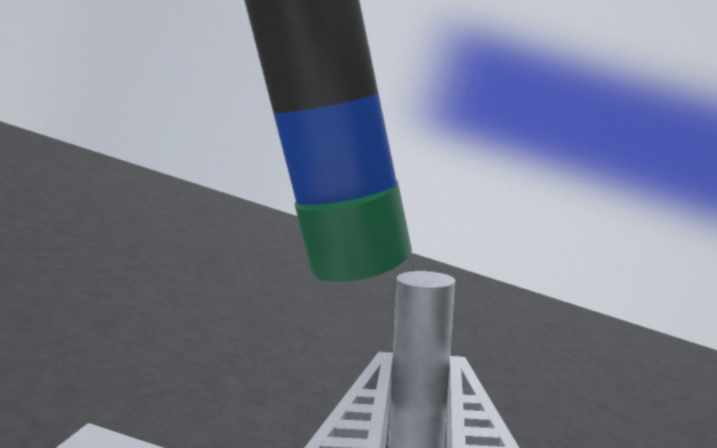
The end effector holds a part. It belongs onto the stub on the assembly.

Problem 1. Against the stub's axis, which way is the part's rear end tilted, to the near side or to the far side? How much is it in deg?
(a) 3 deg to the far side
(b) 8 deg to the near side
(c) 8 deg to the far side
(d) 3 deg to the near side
b

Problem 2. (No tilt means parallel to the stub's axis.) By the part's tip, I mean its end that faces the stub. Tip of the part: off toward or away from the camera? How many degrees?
Away, 8°

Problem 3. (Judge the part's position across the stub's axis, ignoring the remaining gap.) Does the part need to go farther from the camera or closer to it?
Farther from the camera, by 3.3 mm.

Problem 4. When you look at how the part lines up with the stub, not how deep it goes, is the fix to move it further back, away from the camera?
Yes

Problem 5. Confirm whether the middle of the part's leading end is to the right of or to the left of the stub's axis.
Left

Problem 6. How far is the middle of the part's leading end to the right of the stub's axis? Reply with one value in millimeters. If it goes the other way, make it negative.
-12.6

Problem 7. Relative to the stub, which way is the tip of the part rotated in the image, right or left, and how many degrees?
Right, 14 degrees
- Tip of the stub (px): (426,278)
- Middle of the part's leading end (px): (362,260)
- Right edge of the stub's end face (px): (455,280)
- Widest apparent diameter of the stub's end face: 58 px
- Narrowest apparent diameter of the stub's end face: 16 px
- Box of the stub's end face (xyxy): [397, 271, 455, 287]
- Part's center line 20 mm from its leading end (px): (339,160)
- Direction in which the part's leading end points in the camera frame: [0.18, 0.94, 0.30]
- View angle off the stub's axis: 74 deg
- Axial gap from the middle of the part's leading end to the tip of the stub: 4.0 mm
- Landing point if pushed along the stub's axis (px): (361,280)
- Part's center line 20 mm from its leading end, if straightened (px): (366,156)
